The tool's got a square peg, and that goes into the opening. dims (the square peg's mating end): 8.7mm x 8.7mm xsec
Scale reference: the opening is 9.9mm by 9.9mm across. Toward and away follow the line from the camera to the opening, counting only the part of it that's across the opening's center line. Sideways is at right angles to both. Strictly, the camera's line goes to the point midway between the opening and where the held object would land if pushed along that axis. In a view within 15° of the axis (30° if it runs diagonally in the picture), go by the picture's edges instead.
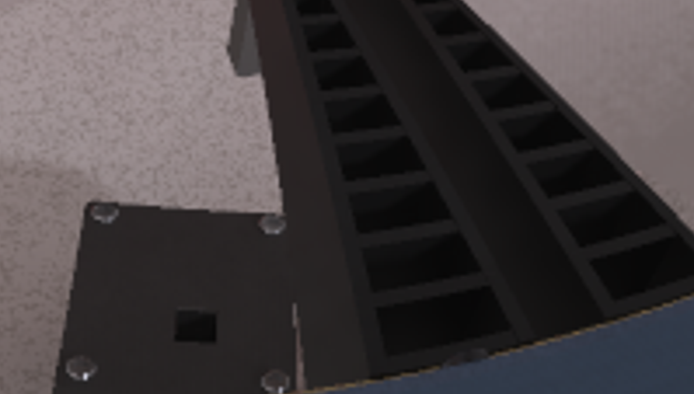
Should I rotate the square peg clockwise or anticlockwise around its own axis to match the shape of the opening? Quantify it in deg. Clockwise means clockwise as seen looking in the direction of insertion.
Unclear from this view: somewhere between 29 degrees clockwise and 1 degree anticlockwise. I'd look again from closer, or from another side.
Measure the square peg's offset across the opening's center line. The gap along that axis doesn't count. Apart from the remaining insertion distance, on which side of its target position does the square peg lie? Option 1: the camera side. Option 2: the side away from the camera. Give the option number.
2
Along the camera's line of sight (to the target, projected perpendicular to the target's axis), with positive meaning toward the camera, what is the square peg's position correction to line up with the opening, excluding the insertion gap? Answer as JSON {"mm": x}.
{"mm": 8}
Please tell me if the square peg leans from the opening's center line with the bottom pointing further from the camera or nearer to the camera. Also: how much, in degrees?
Can't tell exactly from this view: somewhere between 12 degrees nearer and 27 degrees further. A closer look or another angle would help.
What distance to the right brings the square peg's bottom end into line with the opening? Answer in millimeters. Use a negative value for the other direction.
2
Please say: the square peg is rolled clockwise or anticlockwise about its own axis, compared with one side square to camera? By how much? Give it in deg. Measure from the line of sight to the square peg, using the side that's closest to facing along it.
Unclear from this view: somewhere between 4 degrees clockwise and 26 degrees anticlockwise. A closer look or another angle would help.
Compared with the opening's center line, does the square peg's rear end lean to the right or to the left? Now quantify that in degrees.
Can't tell exactly from this view: somewhere between 22 degrees left and 17 degrees right. A closer look or another angle would help.
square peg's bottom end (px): (251, 62)
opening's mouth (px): (196, 325)
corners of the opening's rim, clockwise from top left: (177, 308), (217, 311), (216, 342), (175, 339)
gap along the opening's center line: 78 mm
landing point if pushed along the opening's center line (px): (195, 300)
